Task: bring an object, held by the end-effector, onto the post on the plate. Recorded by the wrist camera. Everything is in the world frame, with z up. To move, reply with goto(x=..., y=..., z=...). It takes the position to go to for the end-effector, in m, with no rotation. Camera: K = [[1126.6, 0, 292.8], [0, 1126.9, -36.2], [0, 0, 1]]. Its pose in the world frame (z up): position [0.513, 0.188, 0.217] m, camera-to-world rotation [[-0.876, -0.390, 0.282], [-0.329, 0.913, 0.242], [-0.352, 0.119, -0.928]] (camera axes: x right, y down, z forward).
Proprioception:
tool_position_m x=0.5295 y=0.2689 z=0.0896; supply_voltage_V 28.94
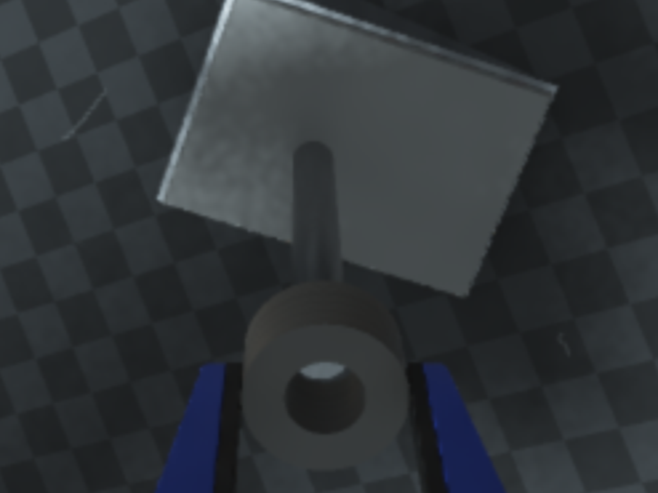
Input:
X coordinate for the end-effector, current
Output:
0.5295
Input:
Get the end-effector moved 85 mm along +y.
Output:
goto(x=0.5295, y=0.3539, z=0.0896)
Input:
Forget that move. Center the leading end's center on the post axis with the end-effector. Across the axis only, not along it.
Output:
goto(x=0.5277, y=0.2746, z=0.0889)
